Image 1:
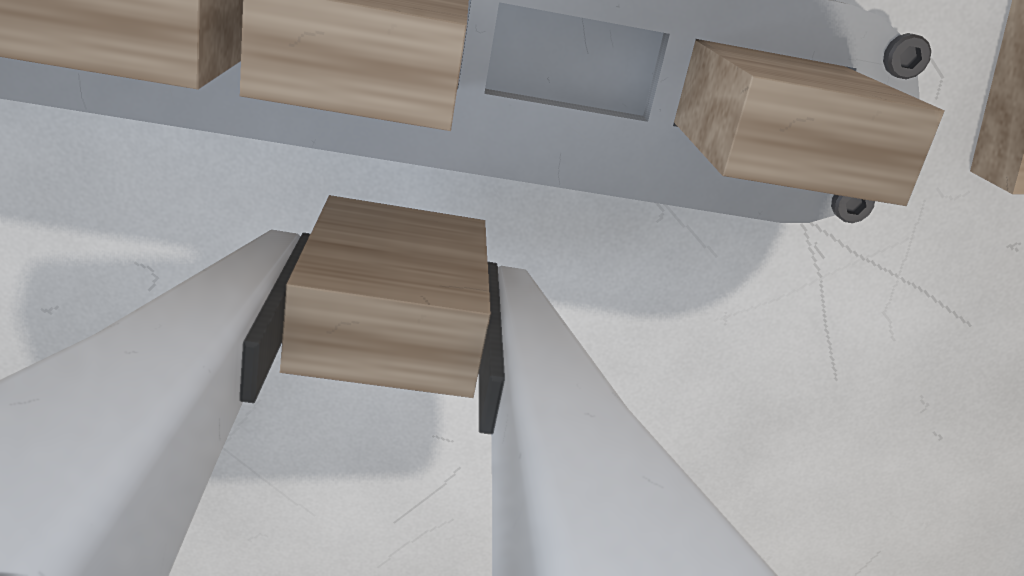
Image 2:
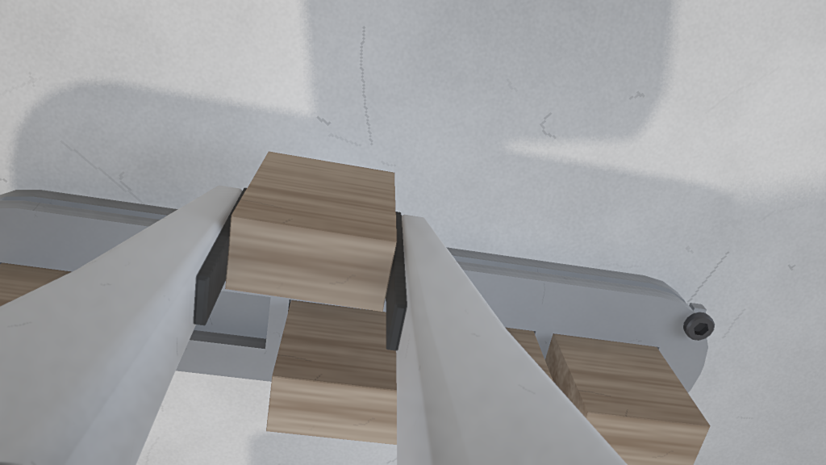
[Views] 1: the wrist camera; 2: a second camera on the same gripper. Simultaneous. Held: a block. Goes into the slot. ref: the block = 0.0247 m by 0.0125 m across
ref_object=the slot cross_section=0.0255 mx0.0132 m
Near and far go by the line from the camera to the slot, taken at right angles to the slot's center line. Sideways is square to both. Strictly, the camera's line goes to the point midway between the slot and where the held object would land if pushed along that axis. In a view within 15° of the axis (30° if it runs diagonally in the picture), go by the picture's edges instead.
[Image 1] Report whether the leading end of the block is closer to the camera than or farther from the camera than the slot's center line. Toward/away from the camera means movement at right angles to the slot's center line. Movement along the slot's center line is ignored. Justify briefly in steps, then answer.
Image 1: leading end at (403, 243), slot at (576, 64)
Image 2: leading end at (328, 191), slot at (208, 316)
Let g be the gap along the axis, d the offset away from image 1's camera, and s the offset to the right in image 1
s ≈ -27.8 mm
In image 1 it looks 8.2 mm out along the axis: 0.21 g + 0.83 d + 0.53 s = 8.2
In image 2 it looks -31.0 mm out along the axis: 0.56 g - 0.73 d + 0.4 s = -31.0
Solving: g = 0.4 mm, d = 27.5 mm
Answer: Farther
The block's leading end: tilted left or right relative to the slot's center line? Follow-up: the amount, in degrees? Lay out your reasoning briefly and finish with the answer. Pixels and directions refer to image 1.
Leading end at (403, 243)
30 mm back along its center line: (386, 332)
If it were straight, that would be at (383, 331)
The difference has a component of 2.1 px right
At about 7.85 px/mm, that's 2.1 / 7.85 = 0.3 mm
Its tail end leans asin(0.3 / 30) = 1° that way, so its leading end points left
Answer: 1° left
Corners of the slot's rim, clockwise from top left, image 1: (499, 2), (669, 33), (648, 121), (484, 93)
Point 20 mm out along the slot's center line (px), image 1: (593, 92)
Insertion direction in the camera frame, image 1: [-0.05, -0.42, 0.91]
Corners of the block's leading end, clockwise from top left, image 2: (268, 151), (394, 172), (384, 229), (262, 210)
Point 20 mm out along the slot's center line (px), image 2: (182, 371)
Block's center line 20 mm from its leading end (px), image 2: (318, 231)
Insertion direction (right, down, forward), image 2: [-0.05, -0.40, 0.91]
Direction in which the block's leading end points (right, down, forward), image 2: [-0.04, -0.40, 0.92]
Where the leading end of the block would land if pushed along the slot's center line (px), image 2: (328, 190)
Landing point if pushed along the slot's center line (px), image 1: (403, 242)
